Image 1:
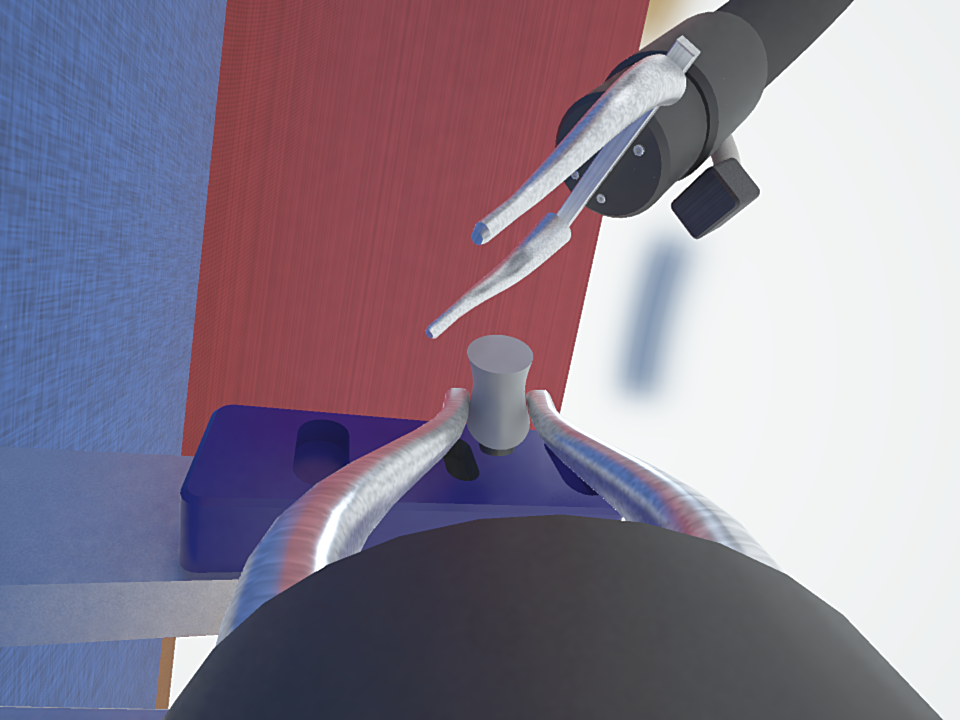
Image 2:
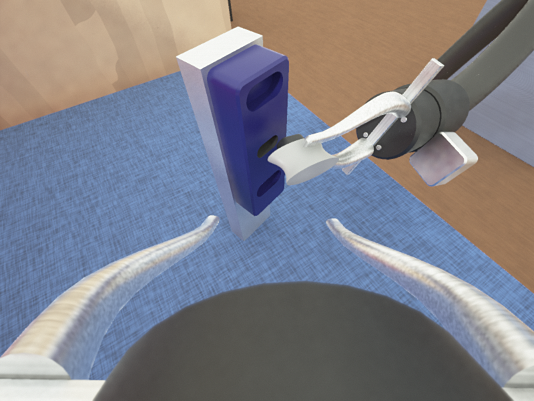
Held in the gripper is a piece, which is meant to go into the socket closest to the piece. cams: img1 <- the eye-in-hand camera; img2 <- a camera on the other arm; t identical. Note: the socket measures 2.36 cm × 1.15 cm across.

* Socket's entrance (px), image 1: (459, 457)
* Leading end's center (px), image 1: (496, 441)
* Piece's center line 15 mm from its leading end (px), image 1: (498, 396)
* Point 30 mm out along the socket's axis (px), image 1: (481, 382)
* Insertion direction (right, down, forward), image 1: [-0.26, 0.88, 0.39]
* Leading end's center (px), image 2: (288, 141)
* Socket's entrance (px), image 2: (267, 146)
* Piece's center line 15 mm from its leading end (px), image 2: (301, 155)
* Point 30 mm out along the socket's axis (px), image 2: (299, 165)
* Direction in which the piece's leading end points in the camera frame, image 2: [-0.56, -0.76, 0.33]
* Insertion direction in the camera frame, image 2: [-0.75, -0.53, 0.40]
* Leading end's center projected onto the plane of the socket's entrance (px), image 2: (274, 133)
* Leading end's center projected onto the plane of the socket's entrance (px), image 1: (485, 473)
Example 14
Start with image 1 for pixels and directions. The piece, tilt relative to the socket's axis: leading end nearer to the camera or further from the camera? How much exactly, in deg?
8° nearer
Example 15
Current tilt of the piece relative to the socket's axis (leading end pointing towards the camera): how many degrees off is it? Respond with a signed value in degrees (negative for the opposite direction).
8
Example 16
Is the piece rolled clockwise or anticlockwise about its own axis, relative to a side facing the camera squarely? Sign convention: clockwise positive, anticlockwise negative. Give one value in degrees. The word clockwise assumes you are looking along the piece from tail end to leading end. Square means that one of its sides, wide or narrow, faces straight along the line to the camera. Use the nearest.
-2
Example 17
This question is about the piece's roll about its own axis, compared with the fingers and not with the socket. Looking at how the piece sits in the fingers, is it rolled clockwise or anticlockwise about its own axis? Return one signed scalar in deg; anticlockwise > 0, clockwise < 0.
0
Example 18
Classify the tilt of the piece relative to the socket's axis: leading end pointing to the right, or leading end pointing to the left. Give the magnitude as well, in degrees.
15° right
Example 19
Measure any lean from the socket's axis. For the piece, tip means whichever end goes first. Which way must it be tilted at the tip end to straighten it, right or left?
left
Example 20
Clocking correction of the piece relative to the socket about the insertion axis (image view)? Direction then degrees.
CCW 16 deg
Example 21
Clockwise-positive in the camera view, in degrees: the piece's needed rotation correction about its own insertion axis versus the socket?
-16°
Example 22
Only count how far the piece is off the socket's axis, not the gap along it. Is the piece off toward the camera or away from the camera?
toward the camera
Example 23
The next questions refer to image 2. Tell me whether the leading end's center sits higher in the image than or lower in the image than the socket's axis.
Higher
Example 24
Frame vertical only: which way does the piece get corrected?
Toward the bottom
